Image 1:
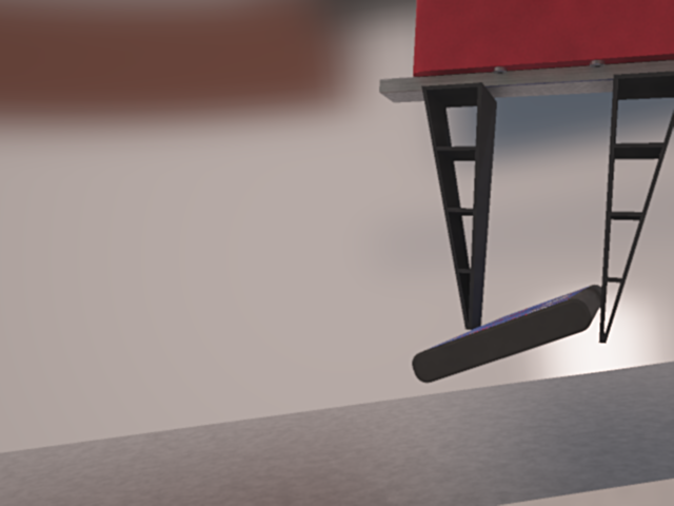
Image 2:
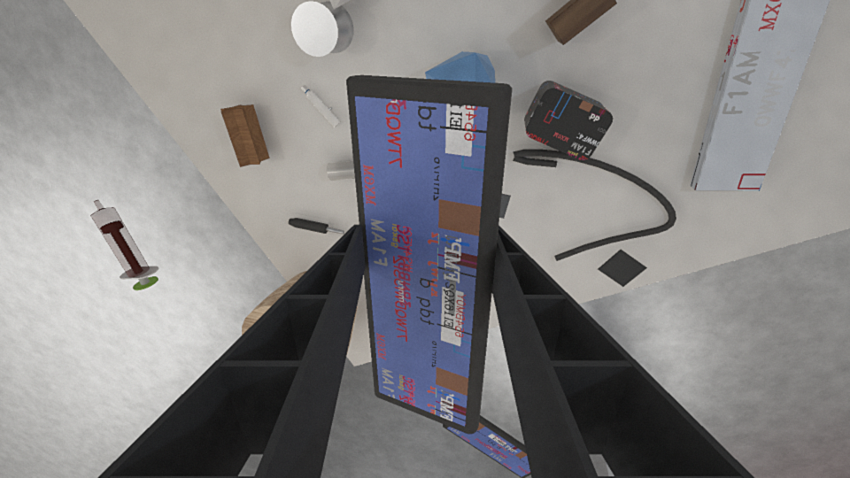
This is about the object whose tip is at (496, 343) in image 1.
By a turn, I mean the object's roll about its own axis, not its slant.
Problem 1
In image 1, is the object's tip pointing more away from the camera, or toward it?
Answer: Toward

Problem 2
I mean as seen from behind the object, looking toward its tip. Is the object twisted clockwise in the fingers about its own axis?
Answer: Yes

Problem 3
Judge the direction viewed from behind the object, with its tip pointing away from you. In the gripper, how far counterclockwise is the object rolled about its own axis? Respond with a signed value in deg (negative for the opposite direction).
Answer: -25

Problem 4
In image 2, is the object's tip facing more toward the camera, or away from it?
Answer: Away

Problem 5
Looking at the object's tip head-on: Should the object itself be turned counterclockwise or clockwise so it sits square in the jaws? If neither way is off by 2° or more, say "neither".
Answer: Clockwise
